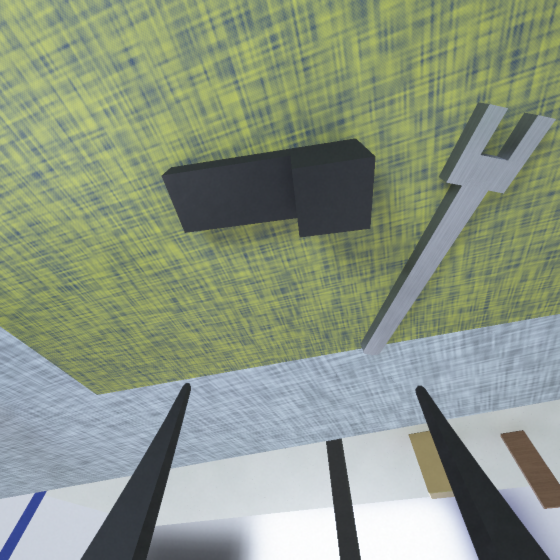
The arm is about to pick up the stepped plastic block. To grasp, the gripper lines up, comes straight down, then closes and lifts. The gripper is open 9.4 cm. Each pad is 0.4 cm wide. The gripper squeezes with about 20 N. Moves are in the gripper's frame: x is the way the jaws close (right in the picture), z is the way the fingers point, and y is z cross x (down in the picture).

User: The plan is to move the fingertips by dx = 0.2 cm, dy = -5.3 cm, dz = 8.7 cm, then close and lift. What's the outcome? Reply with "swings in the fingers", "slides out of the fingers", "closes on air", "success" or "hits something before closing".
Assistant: success

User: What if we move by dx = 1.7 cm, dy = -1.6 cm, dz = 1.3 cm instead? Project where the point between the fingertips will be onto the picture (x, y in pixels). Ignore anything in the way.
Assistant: [343, 337]

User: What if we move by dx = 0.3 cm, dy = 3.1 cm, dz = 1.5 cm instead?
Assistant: [303, 392]

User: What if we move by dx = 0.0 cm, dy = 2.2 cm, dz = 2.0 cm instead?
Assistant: [298, 373]

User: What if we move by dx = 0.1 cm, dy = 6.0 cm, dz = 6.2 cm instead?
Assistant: [294, 351]

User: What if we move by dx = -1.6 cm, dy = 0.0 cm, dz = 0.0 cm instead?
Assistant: [264, 386]

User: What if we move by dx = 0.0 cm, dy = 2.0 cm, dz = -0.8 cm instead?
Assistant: [300, 426]

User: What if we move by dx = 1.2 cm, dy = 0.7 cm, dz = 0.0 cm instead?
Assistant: [330, 395]

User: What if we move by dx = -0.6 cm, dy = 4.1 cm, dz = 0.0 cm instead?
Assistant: [286, 428]
